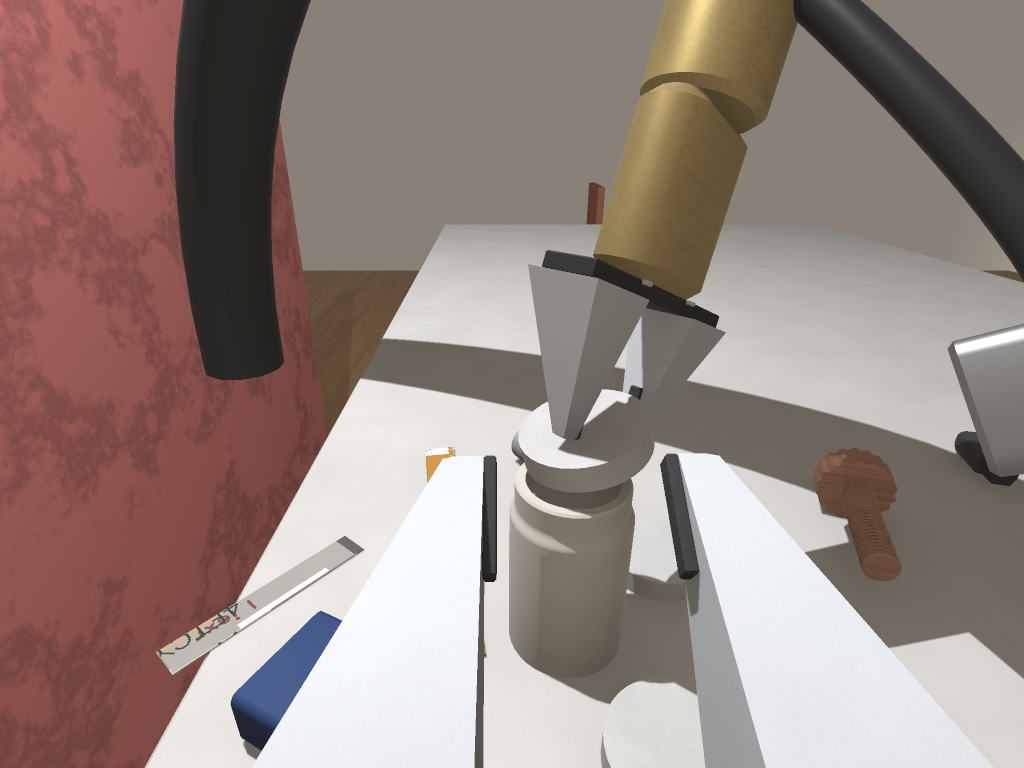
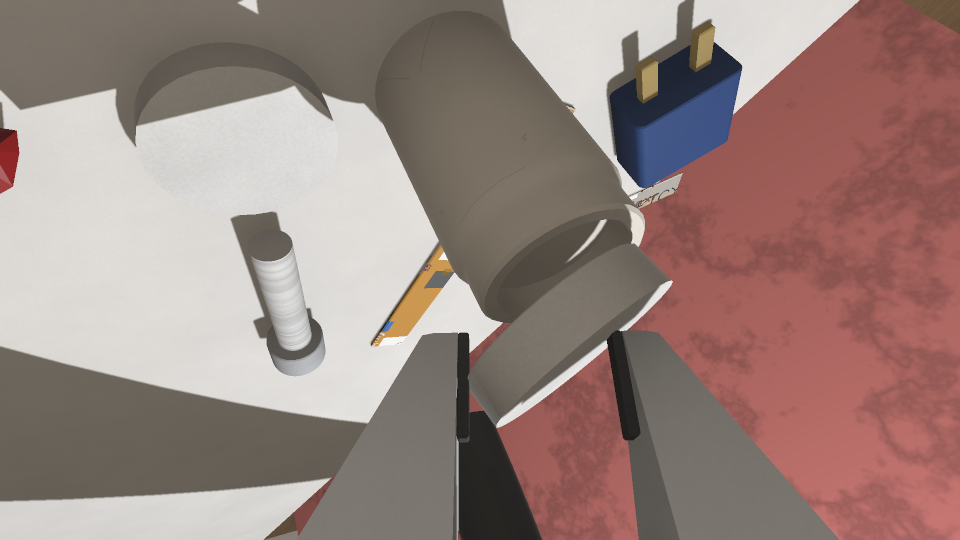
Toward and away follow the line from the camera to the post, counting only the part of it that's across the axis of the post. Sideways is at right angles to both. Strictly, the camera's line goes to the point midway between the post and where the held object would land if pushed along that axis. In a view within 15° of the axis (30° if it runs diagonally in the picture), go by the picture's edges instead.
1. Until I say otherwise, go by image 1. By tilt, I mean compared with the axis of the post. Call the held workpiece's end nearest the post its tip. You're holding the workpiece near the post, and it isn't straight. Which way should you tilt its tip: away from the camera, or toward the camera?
toward

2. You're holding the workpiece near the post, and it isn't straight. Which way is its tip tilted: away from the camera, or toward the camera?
away

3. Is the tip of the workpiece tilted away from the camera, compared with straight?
Yes

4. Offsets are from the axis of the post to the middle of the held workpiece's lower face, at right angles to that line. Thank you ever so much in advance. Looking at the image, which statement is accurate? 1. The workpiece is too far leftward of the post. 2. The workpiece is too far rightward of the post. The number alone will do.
2

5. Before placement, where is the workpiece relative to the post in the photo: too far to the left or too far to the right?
It's too far to the right.

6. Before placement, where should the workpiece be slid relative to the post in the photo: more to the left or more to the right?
It should be slid more to the left.

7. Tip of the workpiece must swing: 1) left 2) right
1

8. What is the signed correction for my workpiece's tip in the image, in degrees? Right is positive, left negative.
-13°

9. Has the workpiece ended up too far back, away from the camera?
Yes

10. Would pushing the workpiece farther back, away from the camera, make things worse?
Yes

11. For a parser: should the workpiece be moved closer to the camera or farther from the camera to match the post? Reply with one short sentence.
It should be moved closer to the camera.
